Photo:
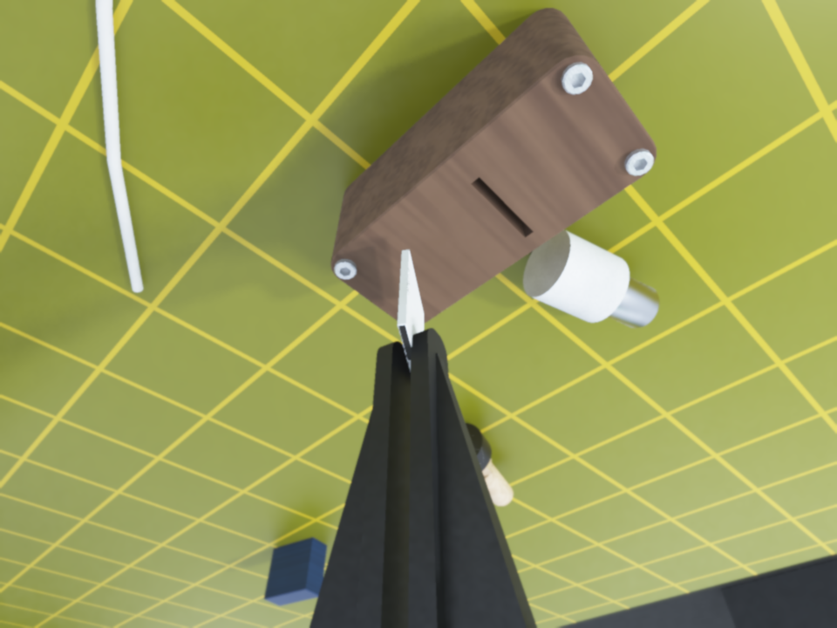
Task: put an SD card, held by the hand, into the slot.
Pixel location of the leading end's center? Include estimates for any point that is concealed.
(413, 283)

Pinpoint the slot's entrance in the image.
(503, 208)

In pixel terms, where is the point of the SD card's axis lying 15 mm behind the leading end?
(412, 315)

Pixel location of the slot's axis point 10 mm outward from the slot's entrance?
(507, 229)

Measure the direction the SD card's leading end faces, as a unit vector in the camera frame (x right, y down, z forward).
[0.02, -0.65, 0.76]

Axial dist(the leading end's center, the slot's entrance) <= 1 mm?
No

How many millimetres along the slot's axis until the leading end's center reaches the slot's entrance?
8 mm

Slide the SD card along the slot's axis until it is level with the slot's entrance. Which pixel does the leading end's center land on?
(413, 265)

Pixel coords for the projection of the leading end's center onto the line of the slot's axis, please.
(506, 225)

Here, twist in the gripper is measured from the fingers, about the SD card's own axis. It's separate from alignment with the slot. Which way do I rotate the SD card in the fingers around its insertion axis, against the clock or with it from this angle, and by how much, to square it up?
Against the clock, 19°

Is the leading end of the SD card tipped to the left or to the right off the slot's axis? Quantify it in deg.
0°

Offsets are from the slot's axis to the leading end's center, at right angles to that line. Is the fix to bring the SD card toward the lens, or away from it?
Toward the lens, 17 mm.

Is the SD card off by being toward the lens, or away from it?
Away from the lens, 17 mm.

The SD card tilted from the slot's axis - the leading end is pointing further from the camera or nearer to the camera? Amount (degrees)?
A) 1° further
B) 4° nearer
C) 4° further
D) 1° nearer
C

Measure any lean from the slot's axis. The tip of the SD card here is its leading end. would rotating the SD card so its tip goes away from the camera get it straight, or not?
no

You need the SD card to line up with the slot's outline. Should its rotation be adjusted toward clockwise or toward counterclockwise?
It should be adjusted toward counterclockwise.

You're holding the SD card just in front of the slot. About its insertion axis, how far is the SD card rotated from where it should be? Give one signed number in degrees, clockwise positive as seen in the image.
+34°
